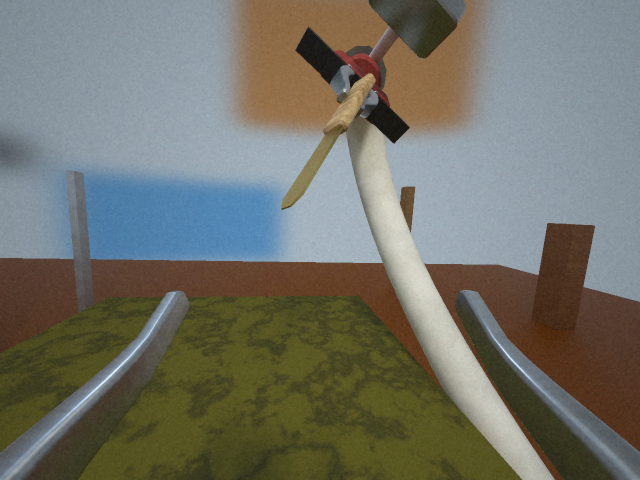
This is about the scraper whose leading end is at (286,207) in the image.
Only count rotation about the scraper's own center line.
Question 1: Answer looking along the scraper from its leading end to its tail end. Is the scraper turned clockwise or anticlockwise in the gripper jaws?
clockwise

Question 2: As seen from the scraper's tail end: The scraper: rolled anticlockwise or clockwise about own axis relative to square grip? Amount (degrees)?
17 degrees anticlockwise

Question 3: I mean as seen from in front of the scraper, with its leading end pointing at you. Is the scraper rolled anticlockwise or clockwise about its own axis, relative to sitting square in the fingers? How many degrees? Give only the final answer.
17 degrees clockwise

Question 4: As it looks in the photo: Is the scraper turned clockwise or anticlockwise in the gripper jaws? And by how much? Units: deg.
17 degrees clockwise
